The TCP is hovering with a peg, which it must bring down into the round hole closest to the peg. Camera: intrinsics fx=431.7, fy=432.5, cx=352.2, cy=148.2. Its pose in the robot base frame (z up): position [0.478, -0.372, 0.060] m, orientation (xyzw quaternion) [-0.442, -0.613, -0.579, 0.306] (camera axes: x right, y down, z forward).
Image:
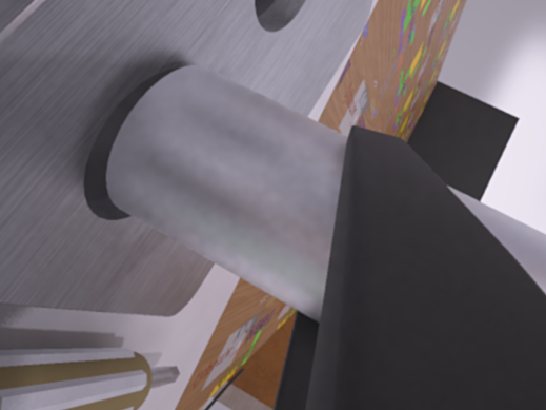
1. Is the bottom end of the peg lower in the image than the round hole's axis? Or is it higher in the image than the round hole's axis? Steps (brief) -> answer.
Leading end at (172, 139), round hole at (155, 145)
Gap along the axis ≈ 2.7 mm
Pushed straight in, it lands at (158, 132)
Its miss has a component of 12.9 px up in the image
Scale that way ≈ 6.1 px/mm
Offset = 12.9 / 6.1 = 2.1 mm
Answer: Higher
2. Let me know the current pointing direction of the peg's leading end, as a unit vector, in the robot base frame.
[0.00, 0.01, -1.00]
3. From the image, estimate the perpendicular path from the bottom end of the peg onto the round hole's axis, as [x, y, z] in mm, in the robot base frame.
[2.4, 0.5, 0.0]
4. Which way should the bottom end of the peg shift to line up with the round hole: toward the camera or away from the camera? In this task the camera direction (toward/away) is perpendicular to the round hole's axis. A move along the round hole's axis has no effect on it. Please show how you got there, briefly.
Leading end at (172, 139), round hole at (155, 145)
Gap along the axis ≈ 2.7 mm
Pushed straight in, it lands at (158, 132)
Its miss has a component of 3.9 px toward the camera
Scale that way ≈ 3.24 px/mm
Offset = 3.9 / 3.24 = 1.2 mm
Answer: Away
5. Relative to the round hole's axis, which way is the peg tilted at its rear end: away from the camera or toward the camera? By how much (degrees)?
0 degrees
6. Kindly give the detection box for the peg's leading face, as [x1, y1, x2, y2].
[106, 65, 221, 211]
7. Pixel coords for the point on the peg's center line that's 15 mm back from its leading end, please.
(249, 180)
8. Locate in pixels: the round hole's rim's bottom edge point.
(108, 220)
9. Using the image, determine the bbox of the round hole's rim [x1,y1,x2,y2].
[83, 68, 208, 219]
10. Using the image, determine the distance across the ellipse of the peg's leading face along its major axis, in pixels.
165
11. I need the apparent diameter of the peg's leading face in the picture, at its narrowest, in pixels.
85
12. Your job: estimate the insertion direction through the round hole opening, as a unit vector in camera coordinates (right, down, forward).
[-0.89, -0.44, 0.14]
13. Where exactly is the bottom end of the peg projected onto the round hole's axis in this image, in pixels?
(168, 152)
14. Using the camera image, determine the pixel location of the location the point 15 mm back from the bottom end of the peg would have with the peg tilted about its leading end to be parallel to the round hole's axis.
(249, 180)
